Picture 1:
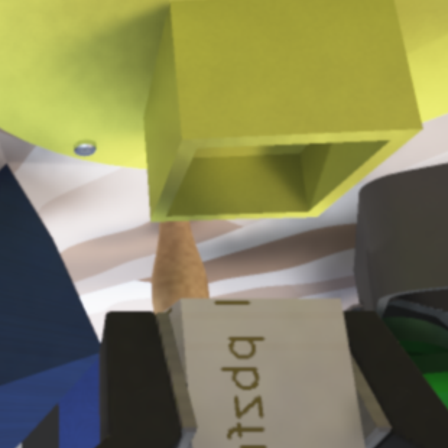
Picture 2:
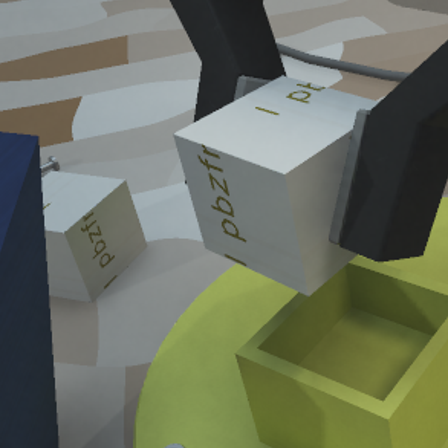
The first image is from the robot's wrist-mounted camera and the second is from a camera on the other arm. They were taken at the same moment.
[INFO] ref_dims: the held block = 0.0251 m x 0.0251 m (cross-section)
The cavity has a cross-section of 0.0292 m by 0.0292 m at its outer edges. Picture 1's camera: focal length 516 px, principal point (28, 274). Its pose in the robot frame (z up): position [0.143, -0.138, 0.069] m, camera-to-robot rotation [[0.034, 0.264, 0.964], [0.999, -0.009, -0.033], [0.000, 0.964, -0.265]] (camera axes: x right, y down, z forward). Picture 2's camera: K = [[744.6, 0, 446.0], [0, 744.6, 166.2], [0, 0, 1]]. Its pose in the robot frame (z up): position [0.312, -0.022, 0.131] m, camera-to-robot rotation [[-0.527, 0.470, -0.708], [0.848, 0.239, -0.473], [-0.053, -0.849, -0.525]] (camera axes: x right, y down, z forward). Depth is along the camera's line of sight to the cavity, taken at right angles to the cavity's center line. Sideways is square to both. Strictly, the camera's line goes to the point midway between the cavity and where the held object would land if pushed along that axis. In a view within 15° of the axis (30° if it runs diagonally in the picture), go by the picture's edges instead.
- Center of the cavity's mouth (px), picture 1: (260, 184)
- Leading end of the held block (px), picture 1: (230, 313)
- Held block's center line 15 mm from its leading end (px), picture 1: (239, 399)
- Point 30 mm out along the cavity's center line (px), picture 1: (281, 348)
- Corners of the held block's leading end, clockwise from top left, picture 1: (145, 325), (180, 298), (340, 298), (268, 325)
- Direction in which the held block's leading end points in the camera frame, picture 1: [0.00, -0.96, 0.26]
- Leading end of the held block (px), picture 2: (305, 233)
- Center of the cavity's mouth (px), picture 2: (361, 323)
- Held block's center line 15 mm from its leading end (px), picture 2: (291, 162)
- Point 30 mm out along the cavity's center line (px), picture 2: (342, 198)
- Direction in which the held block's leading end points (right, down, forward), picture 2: [0.05, 0.85, 0.53]
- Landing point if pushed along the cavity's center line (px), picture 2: (322, 326)
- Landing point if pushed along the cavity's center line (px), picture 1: (218, 195)
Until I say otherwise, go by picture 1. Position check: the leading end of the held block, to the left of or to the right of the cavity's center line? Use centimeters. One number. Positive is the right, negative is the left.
-0.7
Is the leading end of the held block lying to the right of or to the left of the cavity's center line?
Left
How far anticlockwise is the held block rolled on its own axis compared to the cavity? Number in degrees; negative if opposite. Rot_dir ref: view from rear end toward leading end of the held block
-5
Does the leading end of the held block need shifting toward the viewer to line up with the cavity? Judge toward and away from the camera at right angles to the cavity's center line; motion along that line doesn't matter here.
Yes
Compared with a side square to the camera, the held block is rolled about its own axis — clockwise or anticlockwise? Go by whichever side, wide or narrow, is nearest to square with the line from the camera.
Clockwise
